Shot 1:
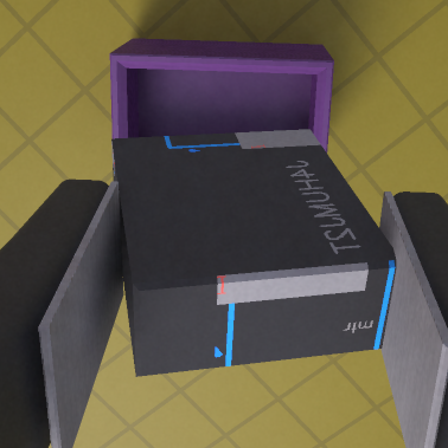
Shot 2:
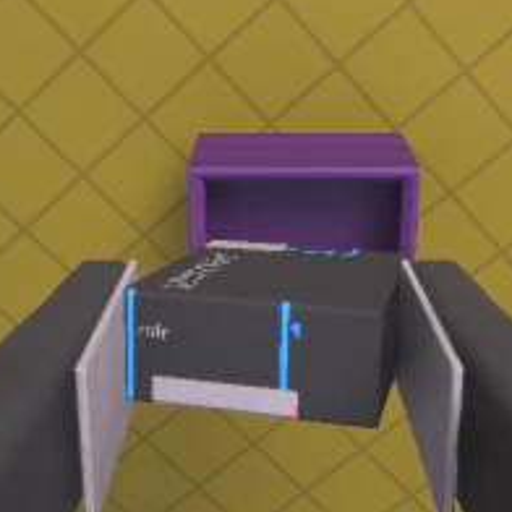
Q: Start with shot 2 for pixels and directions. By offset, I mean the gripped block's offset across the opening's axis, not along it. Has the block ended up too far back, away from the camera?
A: No

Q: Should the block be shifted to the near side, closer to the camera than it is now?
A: No

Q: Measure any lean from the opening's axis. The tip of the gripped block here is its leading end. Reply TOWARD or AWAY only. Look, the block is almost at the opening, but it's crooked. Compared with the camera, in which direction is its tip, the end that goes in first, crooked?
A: AWAY

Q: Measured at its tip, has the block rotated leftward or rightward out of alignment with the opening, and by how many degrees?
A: Rightward, 13°
